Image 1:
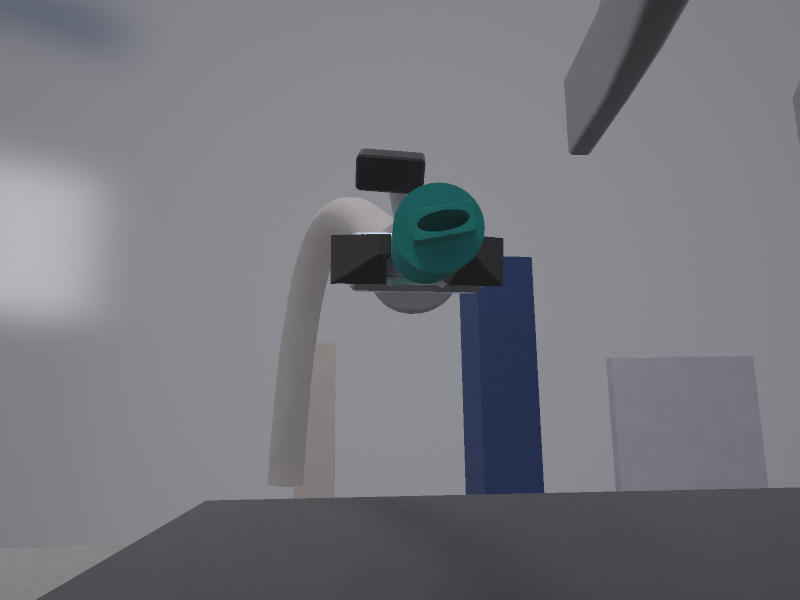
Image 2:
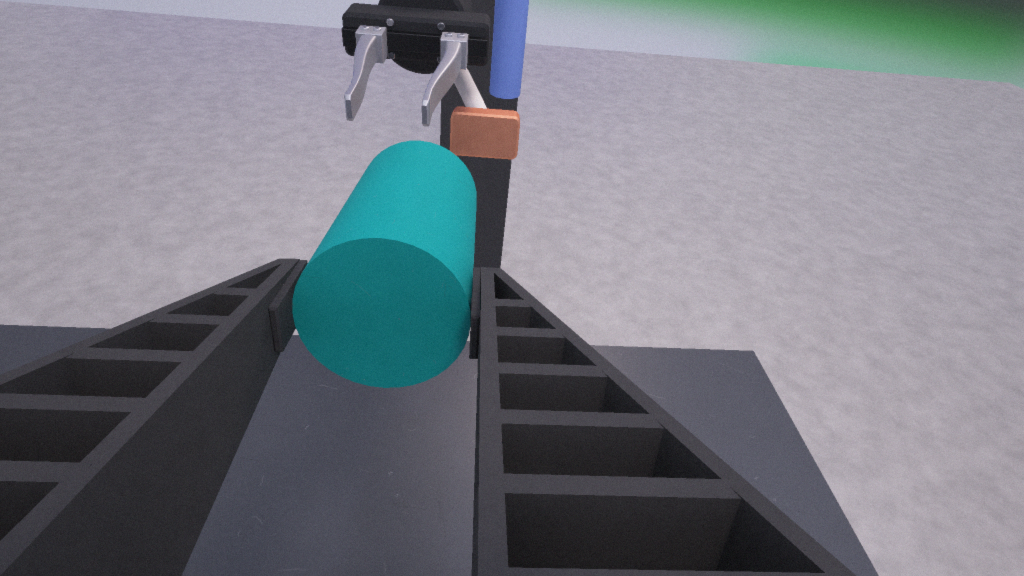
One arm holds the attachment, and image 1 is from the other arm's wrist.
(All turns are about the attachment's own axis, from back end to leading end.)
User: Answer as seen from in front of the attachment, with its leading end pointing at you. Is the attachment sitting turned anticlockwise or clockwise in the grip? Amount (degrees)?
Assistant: Anticlockwise, 11°

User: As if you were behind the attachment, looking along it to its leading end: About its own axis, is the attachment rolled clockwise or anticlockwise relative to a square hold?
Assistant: Clockwise
